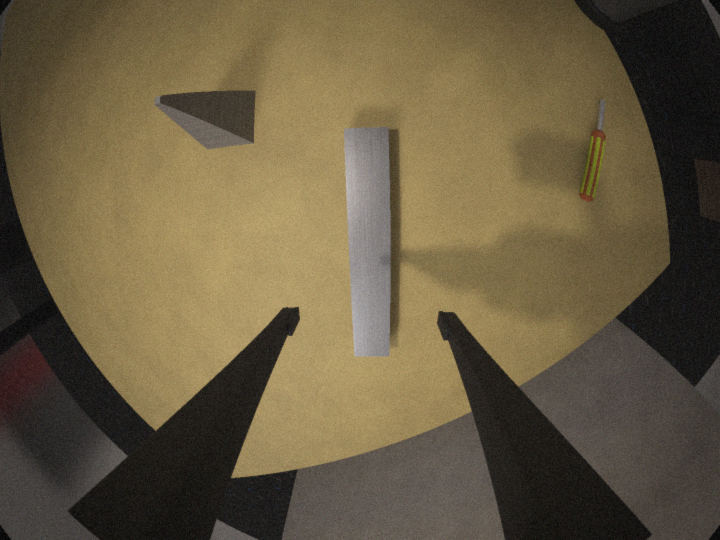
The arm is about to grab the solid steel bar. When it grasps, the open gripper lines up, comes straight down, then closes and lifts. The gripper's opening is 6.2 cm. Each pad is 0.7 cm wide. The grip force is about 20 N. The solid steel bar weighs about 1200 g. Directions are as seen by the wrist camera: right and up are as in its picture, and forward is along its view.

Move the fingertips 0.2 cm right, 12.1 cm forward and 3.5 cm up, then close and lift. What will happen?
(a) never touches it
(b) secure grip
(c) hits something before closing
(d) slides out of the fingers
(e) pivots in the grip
b

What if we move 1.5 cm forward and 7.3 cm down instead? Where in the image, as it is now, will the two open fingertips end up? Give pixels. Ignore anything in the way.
[312, 433] and [421, 436]

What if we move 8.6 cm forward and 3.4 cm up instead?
[324, 251] and [406, 253]
